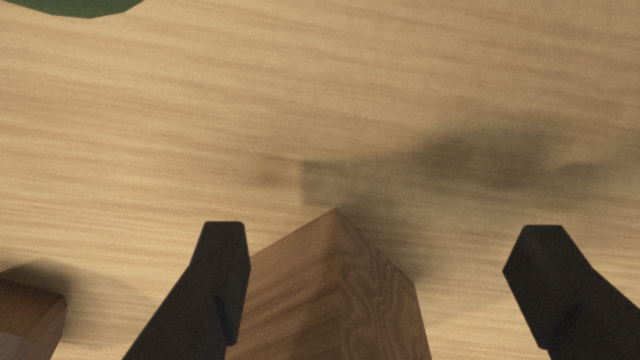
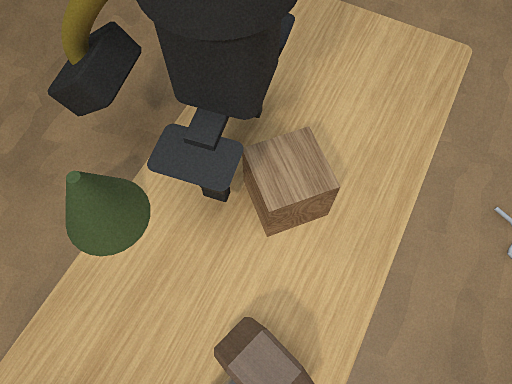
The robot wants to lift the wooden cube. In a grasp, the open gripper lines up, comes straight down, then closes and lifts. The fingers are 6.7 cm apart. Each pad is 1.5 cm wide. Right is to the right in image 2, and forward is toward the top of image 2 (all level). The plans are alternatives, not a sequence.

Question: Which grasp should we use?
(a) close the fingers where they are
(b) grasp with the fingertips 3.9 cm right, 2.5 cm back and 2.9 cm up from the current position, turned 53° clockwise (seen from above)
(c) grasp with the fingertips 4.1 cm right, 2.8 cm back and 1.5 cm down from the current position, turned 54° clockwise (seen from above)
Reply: (c)

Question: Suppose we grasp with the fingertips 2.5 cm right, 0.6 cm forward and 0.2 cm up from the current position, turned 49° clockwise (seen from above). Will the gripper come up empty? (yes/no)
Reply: yes

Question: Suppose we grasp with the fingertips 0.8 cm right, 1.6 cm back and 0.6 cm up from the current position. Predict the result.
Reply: It slips out as the fingers close.

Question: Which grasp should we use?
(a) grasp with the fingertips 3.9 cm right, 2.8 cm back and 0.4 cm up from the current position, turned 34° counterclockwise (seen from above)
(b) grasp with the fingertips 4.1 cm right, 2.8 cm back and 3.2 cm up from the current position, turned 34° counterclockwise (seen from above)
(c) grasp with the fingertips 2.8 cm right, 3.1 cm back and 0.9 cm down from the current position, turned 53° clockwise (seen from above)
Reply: (a)

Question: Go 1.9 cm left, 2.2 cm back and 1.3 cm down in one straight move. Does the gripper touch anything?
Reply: No.

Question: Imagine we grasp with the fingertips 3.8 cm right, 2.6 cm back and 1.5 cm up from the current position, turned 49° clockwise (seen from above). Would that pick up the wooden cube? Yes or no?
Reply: Yes

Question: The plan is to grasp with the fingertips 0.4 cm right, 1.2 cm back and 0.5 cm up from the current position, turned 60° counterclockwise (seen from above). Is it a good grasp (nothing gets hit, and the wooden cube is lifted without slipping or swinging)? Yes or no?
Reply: No

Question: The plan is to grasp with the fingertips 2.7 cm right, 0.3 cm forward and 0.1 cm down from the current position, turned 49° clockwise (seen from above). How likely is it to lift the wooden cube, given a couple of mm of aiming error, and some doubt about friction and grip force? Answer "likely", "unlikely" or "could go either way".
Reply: could go either way

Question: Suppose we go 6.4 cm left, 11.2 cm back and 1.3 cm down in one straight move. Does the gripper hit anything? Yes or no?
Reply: No

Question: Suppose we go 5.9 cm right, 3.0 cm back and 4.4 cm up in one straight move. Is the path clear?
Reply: No
